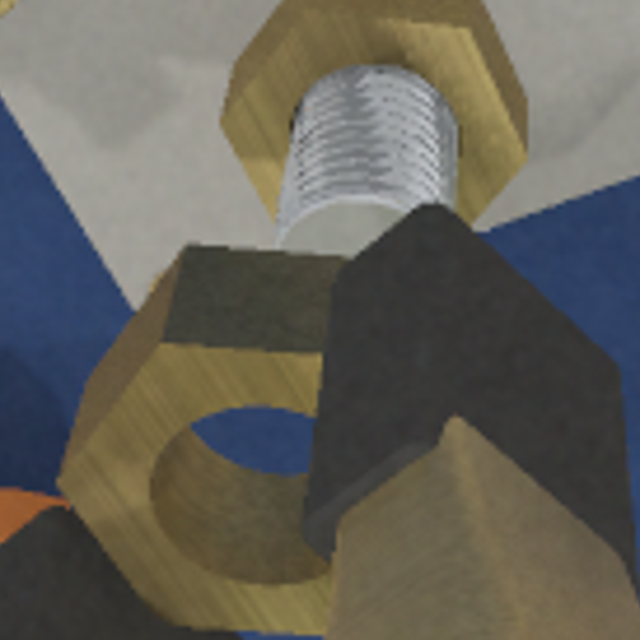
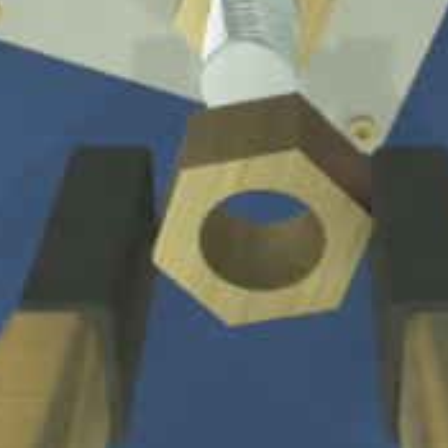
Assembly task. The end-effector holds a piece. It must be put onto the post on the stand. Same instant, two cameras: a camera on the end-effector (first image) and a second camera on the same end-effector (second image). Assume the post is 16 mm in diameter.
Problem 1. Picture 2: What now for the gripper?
Shift the piece 4 mm to the left and 3 mm nearer to the camera. Then push it straight on.
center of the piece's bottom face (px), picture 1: [282, 390]
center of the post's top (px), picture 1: [360, 274]
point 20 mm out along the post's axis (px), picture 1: [345, 410]
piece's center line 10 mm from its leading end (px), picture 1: [269, 468]
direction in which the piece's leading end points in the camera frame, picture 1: [-0.01, -0.56, 0.83]
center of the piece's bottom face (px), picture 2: [265, 176]
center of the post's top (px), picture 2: [247, 85]
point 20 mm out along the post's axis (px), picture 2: [240, 162]
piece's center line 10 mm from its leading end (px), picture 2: [263, 222]
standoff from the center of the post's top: 18 mm
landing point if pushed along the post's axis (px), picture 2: [269, 106]
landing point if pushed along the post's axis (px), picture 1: [301, 269]

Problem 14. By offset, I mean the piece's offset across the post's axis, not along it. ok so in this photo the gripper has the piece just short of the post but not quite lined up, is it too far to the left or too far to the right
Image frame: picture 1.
too far to the left

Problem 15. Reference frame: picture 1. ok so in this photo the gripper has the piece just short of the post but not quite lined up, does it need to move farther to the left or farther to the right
farther to the right
